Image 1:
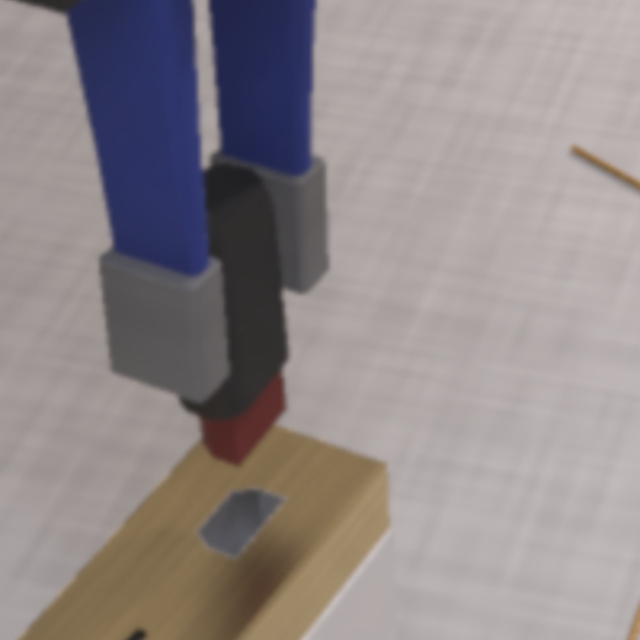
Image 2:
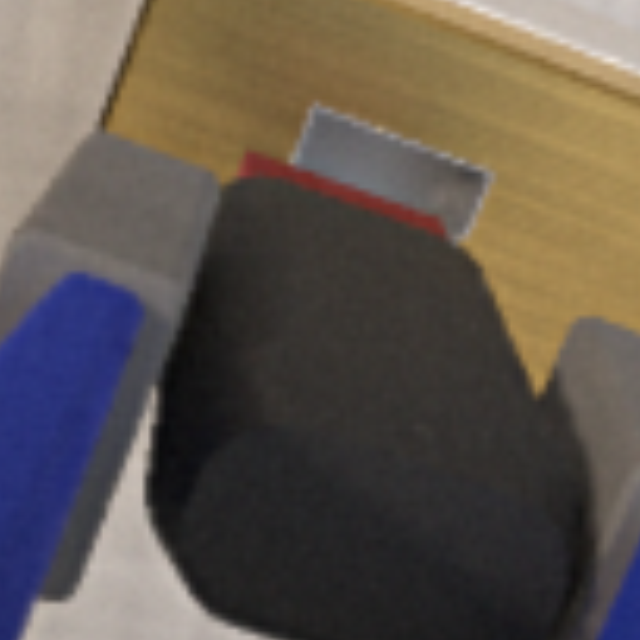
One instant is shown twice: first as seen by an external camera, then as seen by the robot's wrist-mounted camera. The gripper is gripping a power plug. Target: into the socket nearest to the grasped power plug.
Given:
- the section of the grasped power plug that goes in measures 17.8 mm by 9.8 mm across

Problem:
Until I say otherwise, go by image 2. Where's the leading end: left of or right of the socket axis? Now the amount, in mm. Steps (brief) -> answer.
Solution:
Leading end at (323,235), socket at (384,189)
Gap along the axis ≈ 17.6 mm
Pushed straight in, it lands at (321,181)
Its miss has a component of 61.2 px left
Scale that way ≈ 10.28 px/mm
Offset = 61.2 / 10.28 = 6.0 mm
Final answer: left, 6.0 mm

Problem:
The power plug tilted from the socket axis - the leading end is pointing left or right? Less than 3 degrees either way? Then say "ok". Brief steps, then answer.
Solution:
Leading end at (323,235)
50 mm back along its center line: (366,512)
If it were straight, that would be at (334,499)
The difference has a component of 30.3 px right
At about 17.88 px/mm, that's 30.3 / 17.88 = 1.7 mm
Its back end leans asin(1.7 / 50) = 2° that way, so its leading end points left
Final answer: ok

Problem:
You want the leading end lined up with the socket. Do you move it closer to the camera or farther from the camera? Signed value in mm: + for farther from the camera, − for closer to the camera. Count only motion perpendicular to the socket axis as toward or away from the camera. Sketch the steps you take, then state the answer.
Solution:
Image 2: leading end at (323,235), socket at (384,189)
Image 1: leading end at (241,430), socket at (238,519)
Let g be the gap along the axis, d the offset away from image 2's camera, and s the offset to the right in image 2
s ≈ -6.0 mm
In image 2 it looks 2.9 mm out along the axis: 0.27 g + 0.96 d + 0.07 s = 2.9
In image 1 it looks 16.7 mm out along the axis: 0.73 g + 0.09 d - 0.68 s = 16.7
Solving: g = 17.5 mm, d = -1.5 mm
Final answer: 1.5
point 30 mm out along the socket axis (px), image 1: (226,402)
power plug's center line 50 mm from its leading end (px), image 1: (214,223)
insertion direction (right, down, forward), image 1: [0.03, 0.75, 0.66]
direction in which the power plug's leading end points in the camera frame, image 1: [0.05, 0.73, 0.68]
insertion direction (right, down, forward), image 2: [-0.03, -0.19, 0.98]
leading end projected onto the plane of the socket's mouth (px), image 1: (248,498)

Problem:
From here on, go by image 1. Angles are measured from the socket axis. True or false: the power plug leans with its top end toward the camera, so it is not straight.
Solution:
True
